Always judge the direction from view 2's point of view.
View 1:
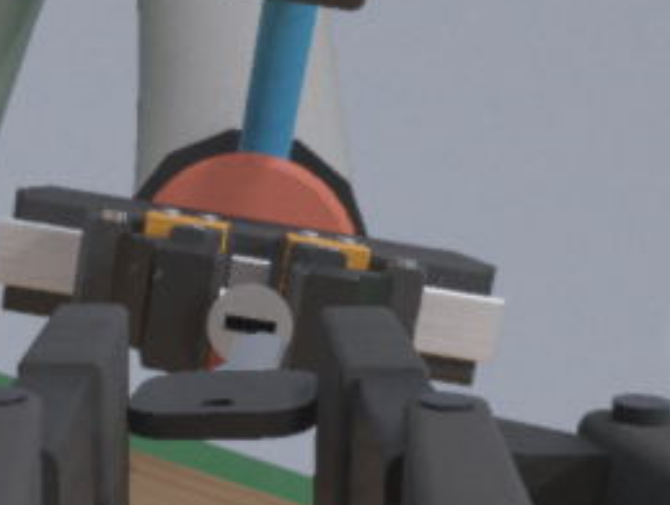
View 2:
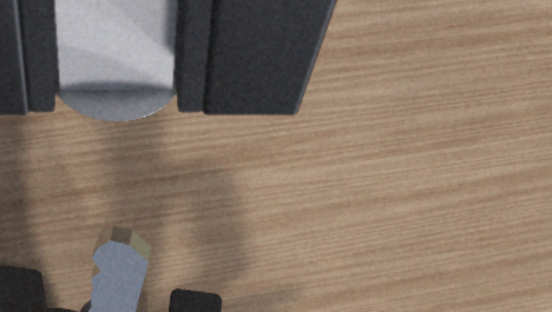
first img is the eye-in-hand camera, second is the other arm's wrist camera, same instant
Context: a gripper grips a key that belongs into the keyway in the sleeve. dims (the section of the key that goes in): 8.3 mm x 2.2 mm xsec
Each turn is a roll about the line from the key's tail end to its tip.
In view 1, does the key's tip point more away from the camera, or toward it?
Away
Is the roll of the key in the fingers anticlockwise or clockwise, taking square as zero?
Clockwise
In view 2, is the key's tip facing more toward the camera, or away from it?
Toward
